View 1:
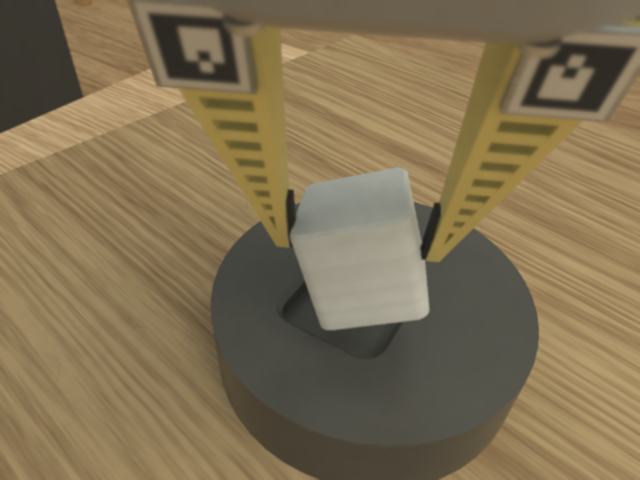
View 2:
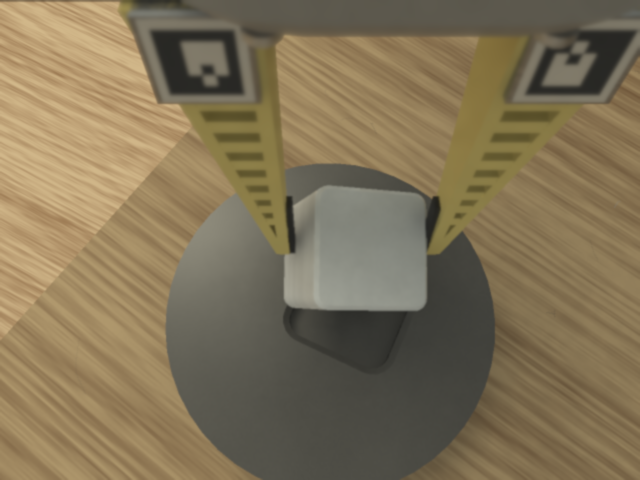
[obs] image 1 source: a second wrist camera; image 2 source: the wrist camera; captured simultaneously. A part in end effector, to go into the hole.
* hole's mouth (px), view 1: (348, 298)
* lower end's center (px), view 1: (375, 292)
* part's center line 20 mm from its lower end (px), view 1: (360, 235)
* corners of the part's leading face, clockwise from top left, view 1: (333, 270), (421, 257), (426, 318), (323, 331)
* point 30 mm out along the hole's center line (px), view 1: (356, 229)
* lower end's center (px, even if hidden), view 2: (332, 258)
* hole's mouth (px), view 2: (353, 301)
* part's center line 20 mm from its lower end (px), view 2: (356, 252)
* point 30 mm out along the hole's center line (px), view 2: (360, 284)
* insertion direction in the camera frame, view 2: [0.00, 0.27, 0.96]
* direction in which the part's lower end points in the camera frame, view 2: [-0.31, 0.11, 0.95]
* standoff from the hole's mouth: 16.0 mm
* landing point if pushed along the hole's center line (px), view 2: (331, 269)
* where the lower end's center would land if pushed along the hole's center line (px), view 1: (370, 326)

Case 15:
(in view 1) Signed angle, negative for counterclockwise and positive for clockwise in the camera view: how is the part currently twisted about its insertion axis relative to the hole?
-25°

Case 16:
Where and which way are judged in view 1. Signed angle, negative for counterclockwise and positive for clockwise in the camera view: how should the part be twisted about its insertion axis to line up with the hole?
25°

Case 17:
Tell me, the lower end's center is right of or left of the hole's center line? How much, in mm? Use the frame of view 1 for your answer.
7.9 mm right

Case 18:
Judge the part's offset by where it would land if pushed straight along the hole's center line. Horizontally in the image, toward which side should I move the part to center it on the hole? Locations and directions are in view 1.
The left.

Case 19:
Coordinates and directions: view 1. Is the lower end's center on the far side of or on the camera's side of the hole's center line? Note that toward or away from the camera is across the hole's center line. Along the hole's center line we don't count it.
camera's side

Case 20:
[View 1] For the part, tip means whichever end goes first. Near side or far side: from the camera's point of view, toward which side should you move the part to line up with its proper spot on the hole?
Far side

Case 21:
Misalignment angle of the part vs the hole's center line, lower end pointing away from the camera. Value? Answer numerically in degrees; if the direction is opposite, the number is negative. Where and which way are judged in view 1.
-8

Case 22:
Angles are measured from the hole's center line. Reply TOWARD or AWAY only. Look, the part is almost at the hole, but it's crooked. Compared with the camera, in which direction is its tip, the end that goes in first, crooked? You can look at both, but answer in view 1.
TOWARD

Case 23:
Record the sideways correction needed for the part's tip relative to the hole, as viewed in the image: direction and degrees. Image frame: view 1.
Left, 18°

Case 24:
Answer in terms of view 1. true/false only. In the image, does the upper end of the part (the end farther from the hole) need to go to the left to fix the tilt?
false

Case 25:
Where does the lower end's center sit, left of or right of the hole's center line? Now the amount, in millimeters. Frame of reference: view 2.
7.4 mm left

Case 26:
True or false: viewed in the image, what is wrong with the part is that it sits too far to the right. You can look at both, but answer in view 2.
False
